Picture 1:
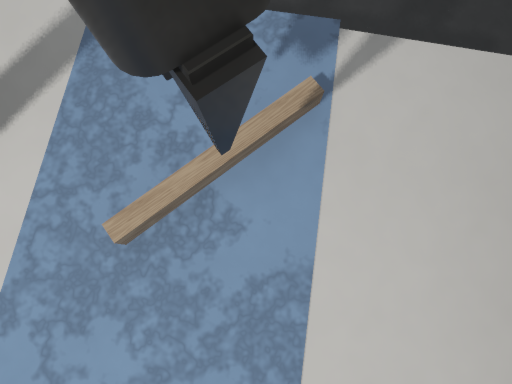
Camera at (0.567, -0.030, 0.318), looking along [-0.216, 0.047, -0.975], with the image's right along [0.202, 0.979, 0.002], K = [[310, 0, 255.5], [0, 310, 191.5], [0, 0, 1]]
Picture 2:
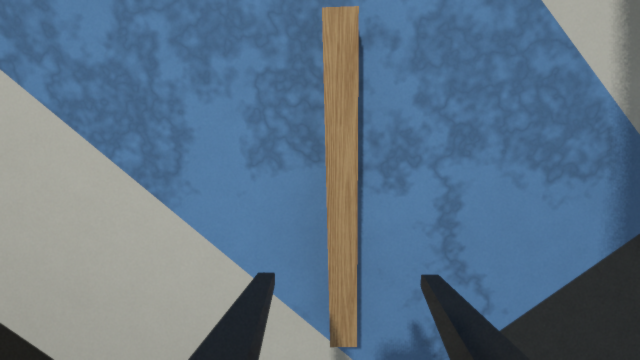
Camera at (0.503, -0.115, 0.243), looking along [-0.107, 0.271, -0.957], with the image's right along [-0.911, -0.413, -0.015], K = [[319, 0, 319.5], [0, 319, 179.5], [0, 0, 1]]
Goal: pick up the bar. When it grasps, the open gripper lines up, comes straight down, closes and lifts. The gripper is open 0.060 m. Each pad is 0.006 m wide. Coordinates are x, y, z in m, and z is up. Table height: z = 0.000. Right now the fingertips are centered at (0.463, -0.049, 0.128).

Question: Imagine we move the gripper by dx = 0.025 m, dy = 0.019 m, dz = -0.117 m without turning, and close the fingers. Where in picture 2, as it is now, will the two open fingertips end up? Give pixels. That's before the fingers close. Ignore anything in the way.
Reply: (257, 196) and (335, 197)

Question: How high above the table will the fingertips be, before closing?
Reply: 0.012 m

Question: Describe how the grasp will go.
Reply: A finger hits the bar on the way in.

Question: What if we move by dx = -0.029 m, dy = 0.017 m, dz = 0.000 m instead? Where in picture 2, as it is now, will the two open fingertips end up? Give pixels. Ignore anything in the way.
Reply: (322, 332) and (460, 335)

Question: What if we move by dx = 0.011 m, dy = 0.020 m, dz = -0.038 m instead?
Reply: (252, 258) and (364, 259)

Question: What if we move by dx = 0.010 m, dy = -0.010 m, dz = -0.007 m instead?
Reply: (264, 240) and (407, 241)

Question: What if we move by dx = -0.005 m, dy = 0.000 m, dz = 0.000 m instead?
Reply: (284, 281) and (430, 283)

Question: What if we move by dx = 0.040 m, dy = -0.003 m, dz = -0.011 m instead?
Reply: (194, 222) and (334, 223)

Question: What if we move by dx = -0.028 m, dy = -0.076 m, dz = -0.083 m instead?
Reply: (384, 116) and (483, 116)

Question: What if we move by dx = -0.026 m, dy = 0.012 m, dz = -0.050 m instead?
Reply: (320, 259) and (424, 261)

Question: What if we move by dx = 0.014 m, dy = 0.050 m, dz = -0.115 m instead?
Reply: (257, 235) and (332, 236)
